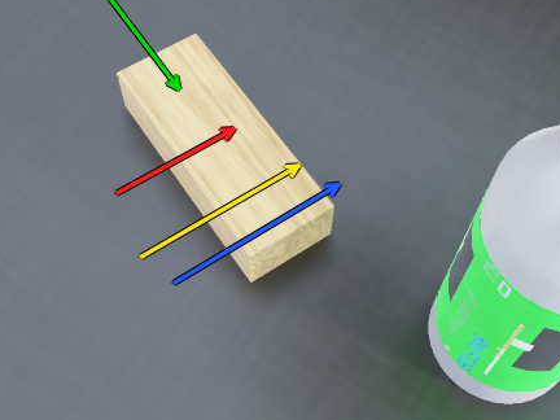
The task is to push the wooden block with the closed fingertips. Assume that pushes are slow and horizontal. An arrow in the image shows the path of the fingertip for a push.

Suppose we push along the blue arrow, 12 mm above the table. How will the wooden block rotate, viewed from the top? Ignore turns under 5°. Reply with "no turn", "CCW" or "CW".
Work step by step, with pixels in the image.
The push goes from (174, 282) to (338, 184).
In the image, it goes mostly right.
The center of mass is at (221, 152).
The push's line passes below the center of mass.
Pushing right, below the center of mass, turns it counterclockwise.
Answer: CCW
